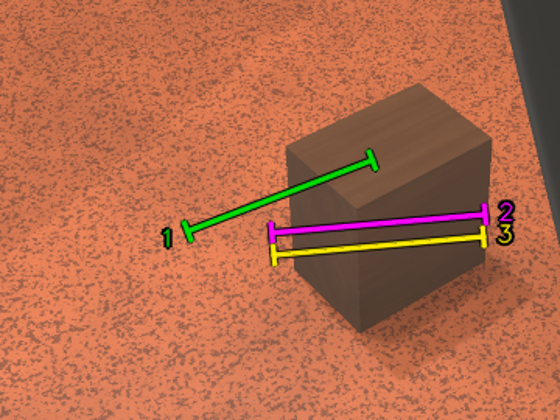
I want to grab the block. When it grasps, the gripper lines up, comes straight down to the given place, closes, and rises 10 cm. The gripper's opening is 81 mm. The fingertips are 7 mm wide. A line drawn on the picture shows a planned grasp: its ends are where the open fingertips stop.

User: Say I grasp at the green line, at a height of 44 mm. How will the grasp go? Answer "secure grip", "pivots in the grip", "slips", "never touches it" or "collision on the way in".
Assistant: collision on the way in
